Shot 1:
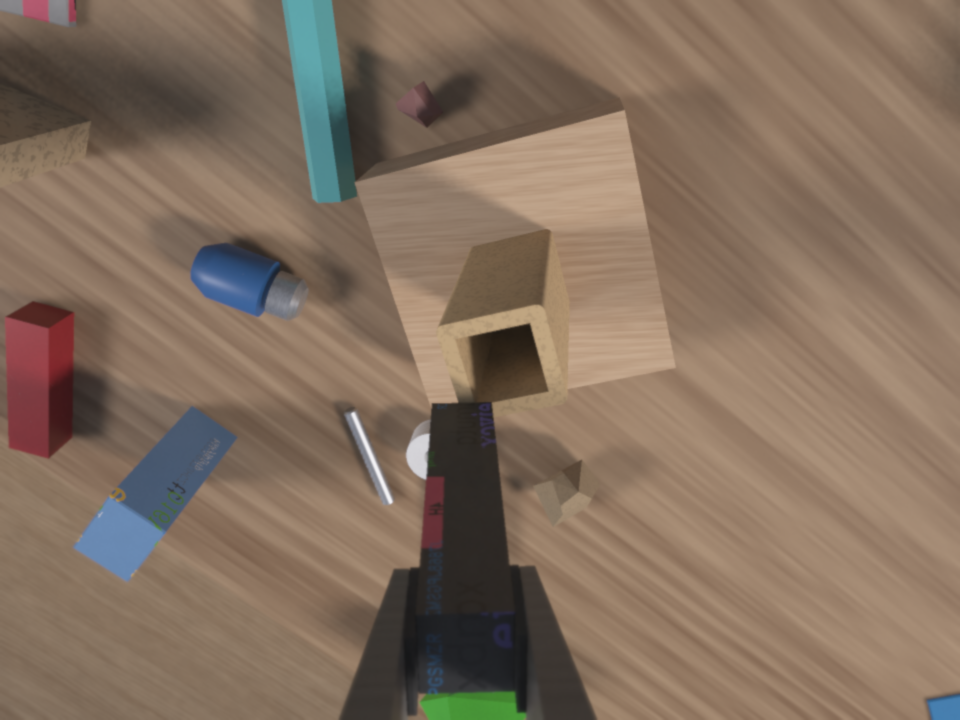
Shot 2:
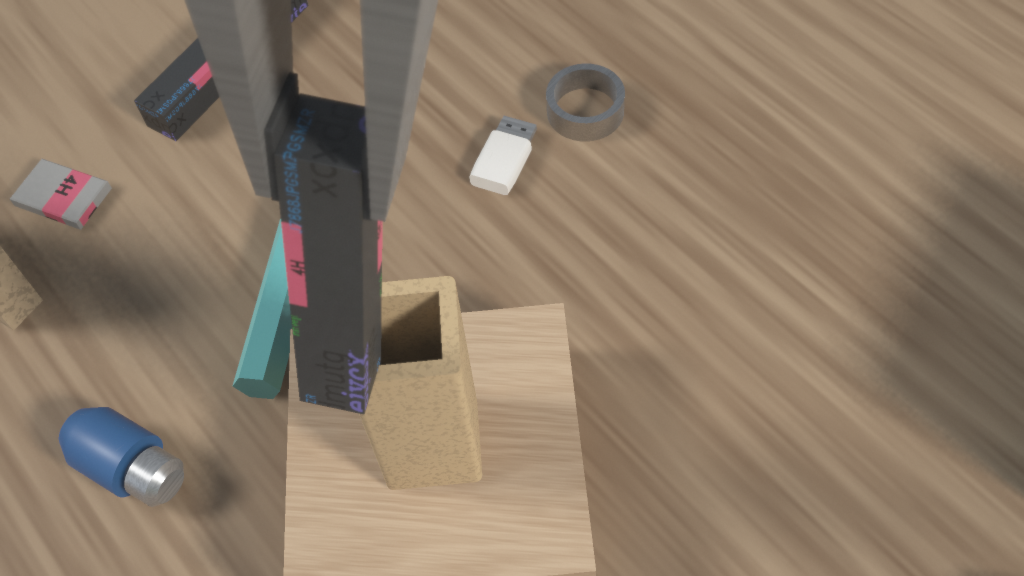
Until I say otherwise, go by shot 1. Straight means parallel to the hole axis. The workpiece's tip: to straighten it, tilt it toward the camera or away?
Toward, by 7°.
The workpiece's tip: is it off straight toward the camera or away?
Away, by 7°.
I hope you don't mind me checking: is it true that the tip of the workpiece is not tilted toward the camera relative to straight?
Yes
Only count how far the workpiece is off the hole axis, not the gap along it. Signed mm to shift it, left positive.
-6 mm
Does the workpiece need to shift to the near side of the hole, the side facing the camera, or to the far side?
near
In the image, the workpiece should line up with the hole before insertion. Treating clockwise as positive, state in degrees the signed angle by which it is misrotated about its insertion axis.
+15°
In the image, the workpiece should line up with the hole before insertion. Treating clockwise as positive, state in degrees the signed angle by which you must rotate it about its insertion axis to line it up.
-15°
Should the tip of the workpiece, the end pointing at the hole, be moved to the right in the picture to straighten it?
Yes
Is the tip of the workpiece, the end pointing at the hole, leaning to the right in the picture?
No
